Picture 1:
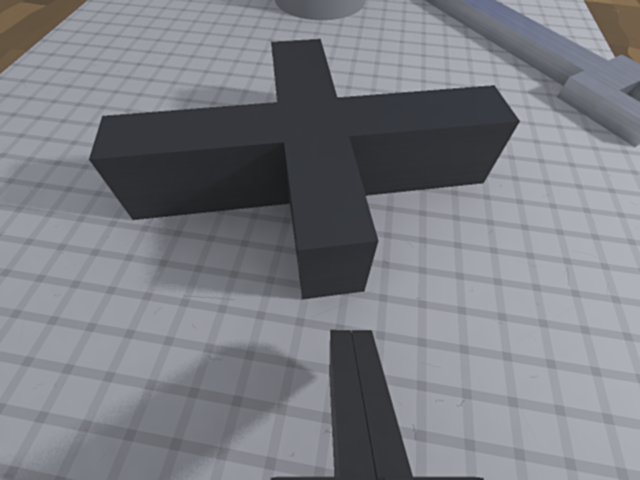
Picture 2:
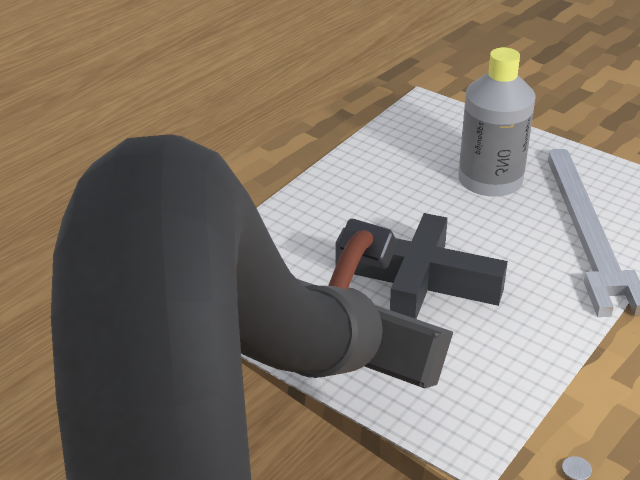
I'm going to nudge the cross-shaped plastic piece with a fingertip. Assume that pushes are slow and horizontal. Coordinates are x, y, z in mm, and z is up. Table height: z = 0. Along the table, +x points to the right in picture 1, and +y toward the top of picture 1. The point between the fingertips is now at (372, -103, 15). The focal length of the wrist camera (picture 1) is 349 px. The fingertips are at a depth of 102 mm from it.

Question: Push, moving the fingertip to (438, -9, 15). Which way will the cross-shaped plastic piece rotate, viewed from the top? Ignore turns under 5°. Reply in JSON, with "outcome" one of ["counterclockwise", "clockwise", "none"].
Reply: {"outcome": "counterclockwise"}

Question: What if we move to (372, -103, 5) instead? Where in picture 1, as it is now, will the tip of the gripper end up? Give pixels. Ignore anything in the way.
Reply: (347, 358)

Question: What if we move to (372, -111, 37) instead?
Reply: (359, 357)
